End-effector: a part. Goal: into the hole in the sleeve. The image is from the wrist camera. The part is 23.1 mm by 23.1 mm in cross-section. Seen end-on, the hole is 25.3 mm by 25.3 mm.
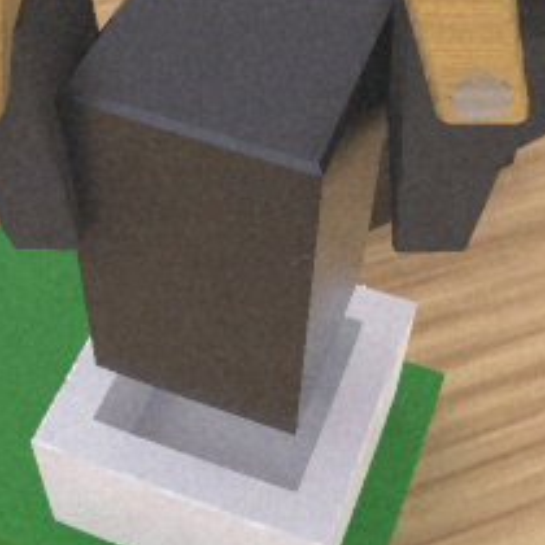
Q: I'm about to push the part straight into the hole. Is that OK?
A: Yes. It's lined up and straight, so push it straight in.
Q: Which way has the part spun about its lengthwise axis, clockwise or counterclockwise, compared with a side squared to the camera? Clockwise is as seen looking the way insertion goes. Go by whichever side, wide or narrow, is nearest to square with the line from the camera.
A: clockwise
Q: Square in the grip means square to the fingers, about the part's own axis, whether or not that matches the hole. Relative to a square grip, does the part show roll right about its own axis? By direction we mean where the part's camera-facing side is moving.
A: no
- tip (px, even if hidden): (232, 321)
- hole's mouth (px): (232, 370)
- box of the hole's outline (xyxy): [92, 261, 363, 492]
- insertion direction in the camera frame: [-0.07, 0.71, 0.70]
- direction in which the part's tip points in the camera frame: [-0.07, 0.71, 0.70]
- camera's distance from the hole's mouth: 13.7 cm
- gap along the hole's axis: 11 mm
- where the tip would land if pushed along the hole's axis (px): (232, 371)
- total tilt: 0.3°
